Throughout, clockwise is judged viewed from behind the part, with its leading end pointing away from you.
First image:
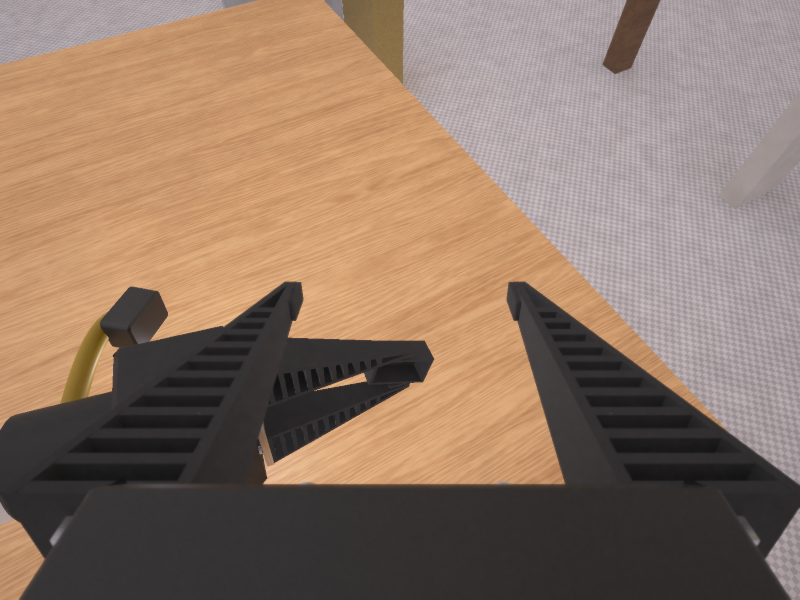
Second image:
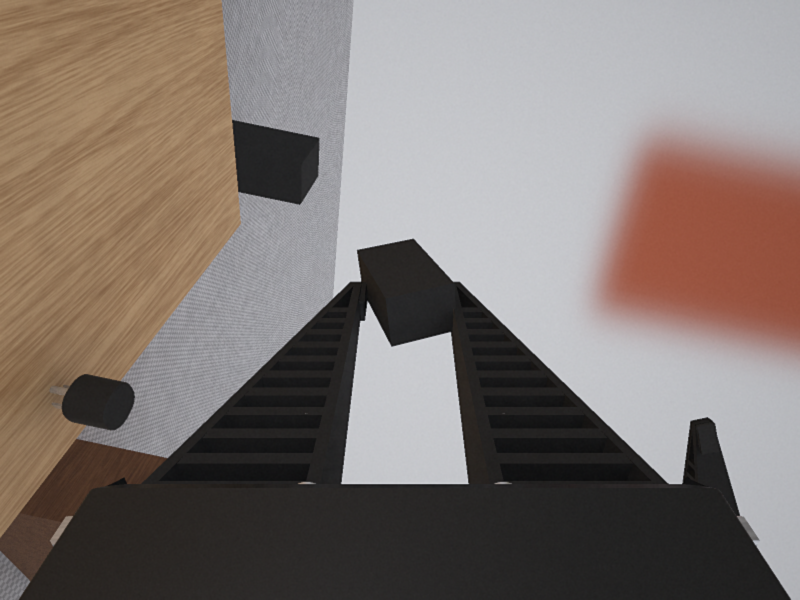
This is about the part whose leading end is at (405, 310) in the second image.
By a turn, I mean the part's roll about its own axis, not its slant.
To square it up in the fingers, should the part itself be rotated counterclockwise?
No
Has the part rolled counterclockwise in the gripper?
Yes
